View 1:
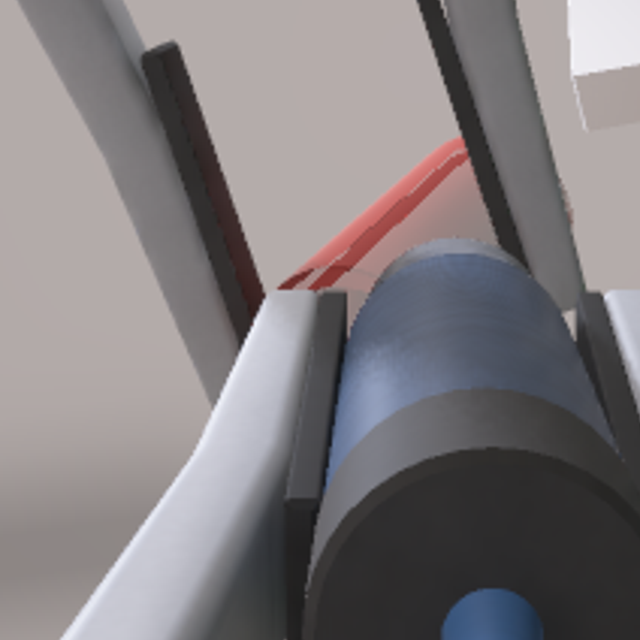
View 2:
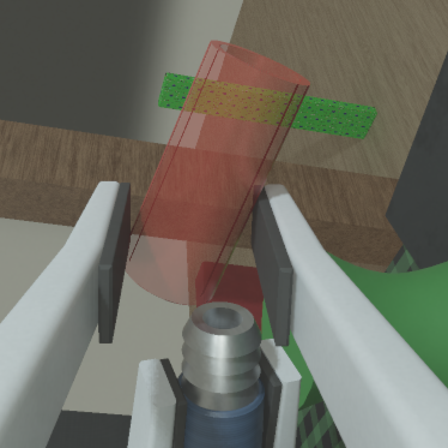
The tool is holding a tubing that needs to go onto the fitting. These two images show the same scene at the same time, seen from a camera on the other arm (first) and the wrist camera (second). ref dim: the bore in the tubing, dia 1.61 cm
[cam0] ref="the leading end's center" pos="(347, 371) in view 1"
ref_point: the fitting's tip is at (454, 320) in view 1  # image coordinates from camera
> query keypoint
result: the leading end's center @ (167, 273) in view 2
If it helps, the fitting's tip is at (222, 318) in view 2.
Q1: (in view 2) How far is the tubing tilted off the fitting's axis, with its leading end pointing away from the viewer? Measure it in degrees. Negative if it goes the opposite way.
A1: 1.3
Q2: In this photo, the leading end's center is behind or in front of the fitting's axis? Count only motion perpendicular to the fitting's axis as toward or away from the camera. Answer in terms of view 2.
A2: Behind
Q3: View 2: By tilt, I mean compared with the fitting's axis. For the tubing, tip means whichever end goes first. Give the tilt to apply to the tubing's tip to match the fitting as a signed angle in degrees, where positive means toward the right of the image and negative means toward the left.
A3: +20.8°
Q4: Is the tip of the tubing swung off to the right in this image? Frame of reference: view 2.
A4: No.
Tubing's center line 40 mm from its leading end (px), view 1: (474, 231)
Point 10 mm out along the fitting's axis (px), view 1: (451, 294)
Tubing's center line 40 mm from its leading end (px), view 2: (247, 91)
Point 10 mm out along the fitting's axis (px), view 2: (224, 270)
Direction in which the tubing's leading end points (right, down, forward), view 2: [-0.37, 0.90, 0.22]
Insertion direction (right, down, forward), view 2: [-0.02, 0.98, 0.20]
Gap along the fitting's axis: 7 mm
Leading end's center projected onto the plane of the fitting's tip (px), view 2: (166, 308)
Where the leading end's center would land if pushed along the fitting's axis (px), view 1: (344, 394)
